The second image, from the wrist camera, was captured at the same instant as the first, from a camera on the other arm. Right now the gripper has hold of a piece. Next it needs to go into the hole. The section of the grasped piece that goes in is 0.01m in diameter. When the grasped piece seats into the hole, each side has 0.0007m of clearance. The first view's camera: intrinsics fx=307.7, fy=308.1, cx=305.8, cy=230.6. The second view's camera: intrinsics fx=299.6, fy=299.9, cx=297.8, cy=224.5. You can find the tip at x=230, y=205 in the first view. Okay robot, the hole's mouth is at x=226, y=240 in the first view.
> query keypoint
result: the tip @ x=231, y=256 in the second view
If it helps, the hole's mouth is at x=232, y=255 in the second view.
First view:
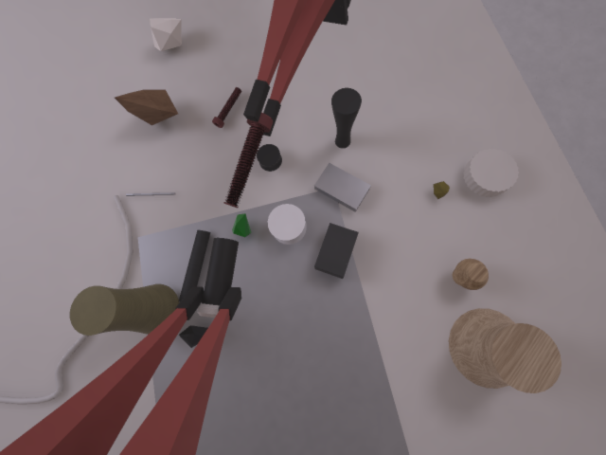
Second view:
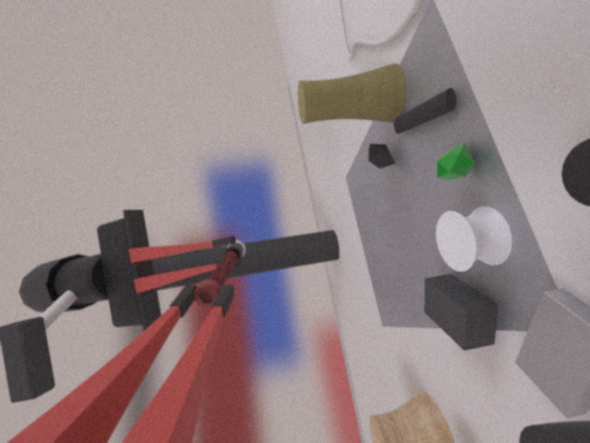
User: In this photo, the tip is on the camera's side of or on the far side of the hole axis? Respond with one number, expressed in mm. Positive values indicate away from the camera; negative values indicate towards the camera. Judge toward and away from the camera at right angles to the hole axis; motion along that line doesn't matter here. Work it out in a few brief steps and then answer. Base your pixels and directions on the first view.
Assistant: Tip at x=230, y=205, hole at x=226, y=240
Gap along the axis ≈ 22.5 mm
Pushed straight in, it lands at x=224, y=240
Its miss has a component of 0.4 px away from the camera
Scale that way ≈ 0.28 px/mm
Offset = 0.4 / 0.28 = 1.4 mm
Answer: 1.4

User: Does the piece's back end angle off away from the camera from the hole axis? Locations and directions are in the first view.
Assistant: No

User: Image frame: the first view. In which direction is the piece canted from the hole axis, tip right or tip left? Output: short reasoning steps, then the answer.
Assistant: Tip at x=230, y=205
50 mm back along its center line: x=256, y=130
If it were straight, that would be at x=243, y=134
The difference has a component of 12.2 px right
At about 1.59 px/mm, that's 12.2 / 1.59 = 7.7 mm
Its back end leans asin(7.7 / 50) = 9° that way, so its tip points left
Answer: Left
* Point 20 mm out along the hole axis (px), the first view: x=231, y=209
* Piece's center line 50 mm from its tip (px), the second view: x=211, y=288
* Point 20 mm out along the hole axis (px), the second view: x=230, y=258
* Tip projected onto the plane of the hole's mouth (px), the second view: x=233, y=253
